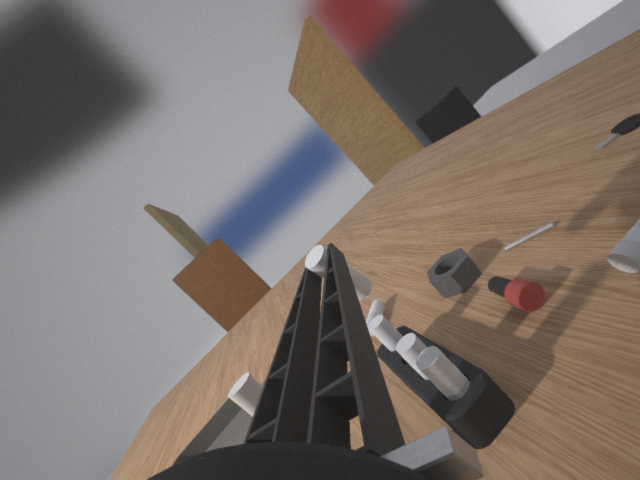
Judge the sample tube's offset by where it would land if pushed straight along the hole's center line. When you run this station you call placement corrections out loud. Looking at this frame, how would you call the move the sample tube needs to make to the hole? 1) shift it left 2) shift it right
1
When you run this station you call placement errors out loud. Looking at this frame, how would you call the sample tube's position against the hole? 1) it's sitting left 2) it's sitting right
2
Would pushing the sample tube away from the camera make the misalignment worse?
No
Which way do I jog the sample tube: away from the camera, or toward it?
away
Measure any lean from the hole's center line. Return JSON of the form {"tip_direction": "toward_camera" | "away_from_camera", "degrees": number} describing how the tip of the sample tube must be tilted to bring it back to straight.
{"tip_direction": "toward_camera", "degrees": 21}
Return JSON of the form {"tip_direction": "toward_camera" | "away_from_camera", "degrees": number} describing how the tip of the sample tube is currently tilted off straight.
{"tip_direction": "away_from_camera", "degrees": 21}
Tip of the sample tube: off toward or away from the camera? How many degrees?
Away, 21°
